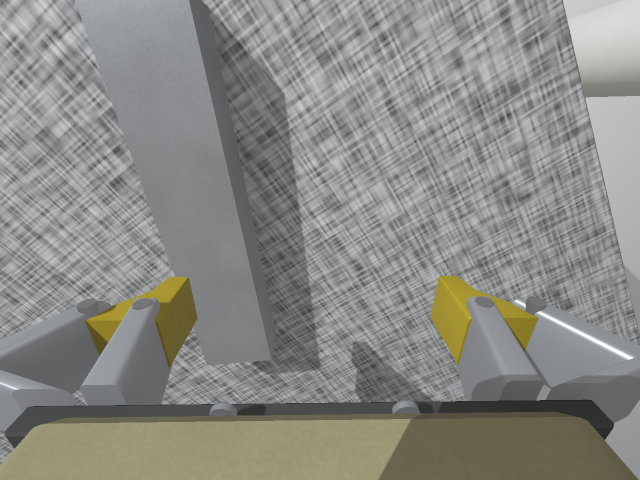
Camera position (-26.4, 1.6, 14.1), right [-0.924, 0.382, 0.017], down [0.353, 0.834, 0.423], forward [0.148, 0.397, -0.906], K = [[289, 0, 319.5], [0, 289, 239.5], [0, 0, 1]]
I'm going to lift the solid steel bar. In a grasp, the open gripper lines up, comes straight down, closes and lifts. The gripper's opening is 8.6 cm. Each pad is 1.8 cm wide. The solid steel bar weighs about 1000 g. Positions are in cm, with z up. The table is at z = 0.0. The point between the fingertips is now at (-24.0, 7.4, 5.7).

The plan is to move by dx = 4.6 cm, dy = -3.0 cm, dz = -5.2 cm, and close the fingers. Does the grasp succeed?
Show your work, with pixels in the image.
Open fingertips: (120, 219) and (293, 219)
Their height above the table: 0.5 cm
Way in: clear.
The fingers overlap it by 1.7 cm from their tips.
Width at the pads: 3.7 cm
Once gripped, the pads press on it about 5° from head-on.
Weight: about 1000 g
Center of mass: (207, 219), 0.3 cm horizontally from the middle of where it's gripped
The pads can hold that.
Answer: Yes

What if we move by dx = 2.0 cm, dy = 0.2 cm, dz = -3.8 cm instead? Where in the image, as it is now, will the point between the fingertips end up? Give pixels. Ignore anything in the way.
(280, 267)

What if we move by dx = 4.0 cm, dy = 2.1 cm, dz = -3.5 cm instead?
(259, 313)

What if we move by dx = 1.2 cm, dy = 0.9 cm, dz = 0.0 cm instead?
(294, 326)

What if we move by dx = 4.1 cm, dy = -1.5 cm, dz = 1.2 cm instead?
(179, 327)
